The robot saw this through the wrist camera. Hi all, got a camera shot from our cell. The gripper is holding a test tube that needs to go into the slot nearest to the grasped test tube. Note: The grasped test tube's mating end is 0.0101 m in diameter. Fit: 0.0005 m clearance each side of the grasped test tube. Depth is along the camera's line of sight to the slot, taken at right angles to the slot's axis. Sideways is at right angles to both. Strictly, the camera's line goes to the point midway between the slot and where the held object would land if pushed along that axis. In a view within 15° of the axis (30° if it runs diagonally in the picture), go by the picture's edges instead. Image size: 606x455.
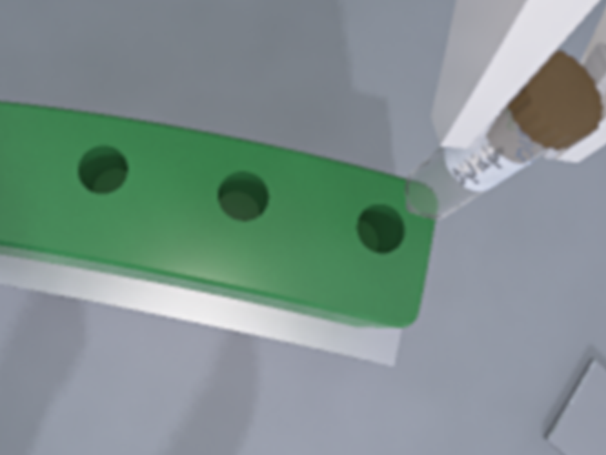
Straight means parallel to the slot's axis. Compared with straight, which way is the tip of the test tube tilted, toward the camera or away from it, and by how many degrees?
Toward the camera, 9°

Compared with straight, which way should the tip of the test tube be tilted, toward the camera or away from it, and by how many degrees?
Away from the camera, 9°

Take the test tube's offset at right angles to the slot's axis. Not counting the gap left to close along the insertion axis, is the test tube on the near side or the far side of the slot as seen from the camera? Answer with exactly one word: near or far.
far

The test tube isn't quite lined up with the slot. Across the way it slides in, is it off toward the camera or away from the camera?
away

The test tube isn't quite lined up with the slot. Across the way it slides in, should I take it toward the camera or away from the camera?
toward

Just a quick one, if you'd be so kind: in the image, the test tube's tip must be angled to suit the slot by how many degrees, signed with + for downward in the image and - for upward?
-4°

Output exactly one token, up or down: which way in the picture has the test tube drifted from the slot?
up

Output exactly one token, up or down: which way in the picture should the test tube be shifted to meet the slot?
down
